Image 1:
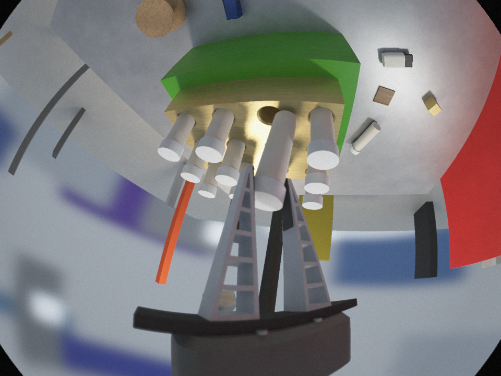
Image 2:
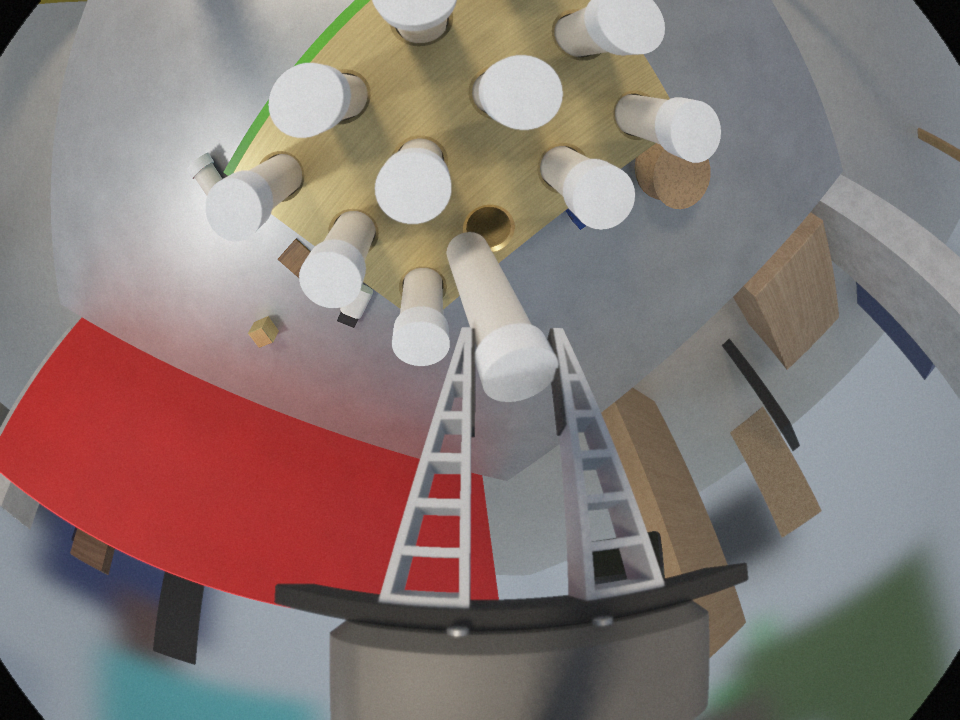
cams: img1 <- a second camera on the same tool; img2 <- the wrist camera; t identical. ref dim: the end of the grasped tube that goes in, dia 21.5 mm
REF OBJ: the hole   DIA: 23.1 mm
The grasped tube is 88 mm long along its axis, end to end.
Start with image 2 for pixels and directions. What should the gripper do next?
Swing the grasped tube's back end 6° left and 4° toward the camera, pivoting on its tip. Move the grasped tube 14 mm right and 7 mm toward the camera. Then guide it straight in.
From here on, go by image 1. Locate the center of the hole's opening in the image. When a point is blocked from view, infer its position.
(270, 116)
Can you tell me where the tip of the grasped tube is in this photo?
(285, 119)
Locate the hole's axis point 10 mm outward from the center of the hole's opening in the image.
(268, 123)
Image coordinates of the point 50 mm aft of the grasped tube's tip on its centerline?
(275, 158)
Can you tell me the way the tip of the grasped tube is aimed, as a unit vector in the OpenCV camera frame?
[0.29, -0.83, 0.48]
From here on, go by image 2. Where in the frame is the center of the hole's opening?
(489, 228)
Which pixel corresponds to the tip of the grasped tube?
(467, 250)
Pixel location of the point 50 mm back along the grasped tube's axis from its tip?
(491, 307)
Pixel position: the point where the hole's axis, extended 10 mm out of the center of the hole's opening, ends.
(491, 236)
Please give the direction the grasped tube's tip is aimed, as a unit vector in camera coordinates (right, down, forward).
[-0.22, -0.69, 0.69]
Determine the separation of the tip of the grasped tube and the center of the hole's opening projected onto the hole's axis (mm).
4 mm
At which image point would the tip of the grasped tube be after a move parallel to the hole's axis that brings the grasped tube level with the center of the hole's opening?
(466, 247)
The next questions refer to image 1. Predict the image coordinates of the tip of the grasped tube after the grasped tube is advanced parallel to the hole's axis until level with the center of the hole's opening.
(286, 116)
